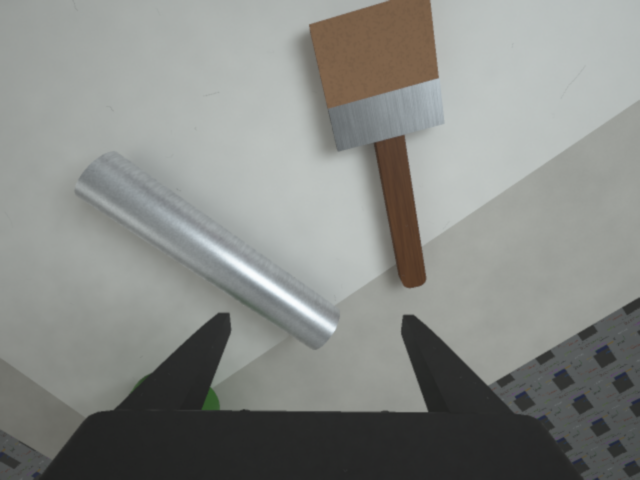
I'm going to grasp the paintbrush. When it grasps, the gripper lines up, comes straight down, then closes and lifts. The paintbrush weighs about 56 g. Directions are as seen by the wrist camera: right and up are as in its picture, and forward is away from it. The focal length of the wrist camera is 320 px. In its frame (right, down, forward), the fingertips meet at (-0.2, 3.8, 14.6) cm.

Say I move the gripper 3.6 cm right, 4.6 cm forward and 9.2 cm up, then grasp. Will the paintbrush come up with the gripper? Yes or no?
No
